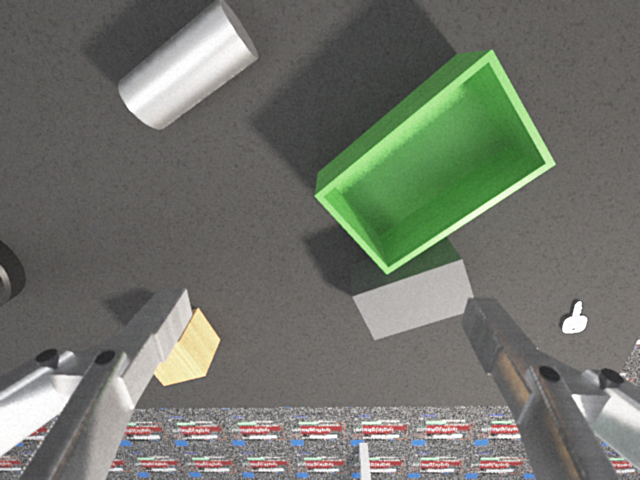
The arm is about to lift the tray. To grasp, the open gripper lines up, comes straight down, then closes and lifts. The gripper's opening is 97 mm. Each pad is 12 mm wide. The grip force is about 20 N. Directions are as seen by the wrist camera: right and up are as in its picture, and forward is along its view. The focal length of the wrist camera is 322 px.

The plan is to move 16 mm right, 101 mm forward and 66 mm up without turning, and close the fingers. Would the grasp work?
Yes

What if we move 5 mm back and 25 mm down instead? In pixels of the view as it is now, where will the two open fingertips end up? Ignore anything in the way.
(183, 376) and (470, 387)

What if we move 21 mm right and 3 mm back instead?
(246, 303) and (527, 312)

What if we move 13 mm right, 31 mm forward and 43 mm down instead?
(246, 382) and (461, 390)

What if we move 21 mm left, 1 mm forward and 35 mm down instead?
(132, 399) and (402, 409)
